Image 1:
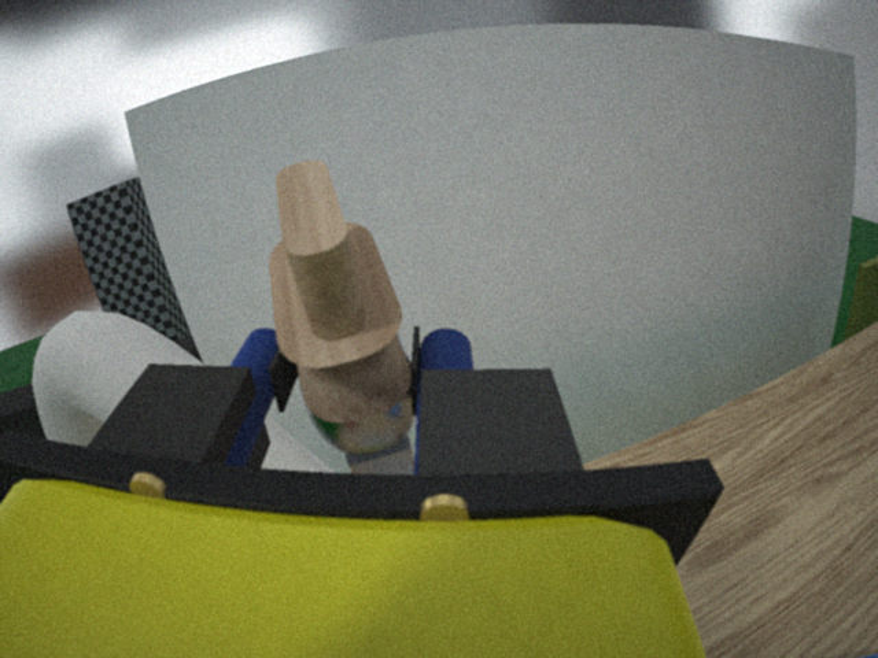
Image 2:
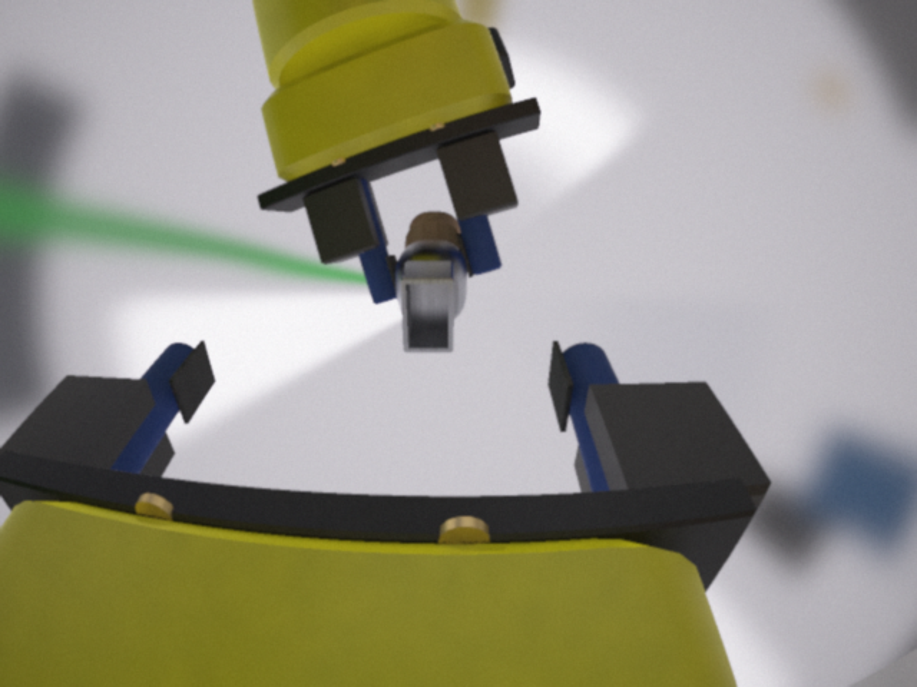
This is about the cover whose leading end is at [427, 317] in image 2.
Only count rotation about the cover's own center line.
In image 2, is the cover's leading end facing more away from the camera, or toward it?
Toward
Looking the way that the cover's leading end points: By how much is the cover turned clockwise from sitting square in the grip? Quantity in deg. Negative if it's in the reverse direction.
-19
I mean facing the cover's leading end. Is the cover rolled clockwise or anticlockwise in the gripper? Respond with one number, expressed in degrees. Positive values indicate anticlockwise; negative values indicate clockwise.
-19
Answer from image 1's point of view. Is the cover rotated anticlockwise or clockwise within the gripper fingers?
Anticlockwise
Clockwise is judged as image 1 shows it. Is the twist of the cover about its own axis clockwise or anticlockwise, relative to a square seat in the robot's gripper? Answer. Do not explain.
Anticlockwise
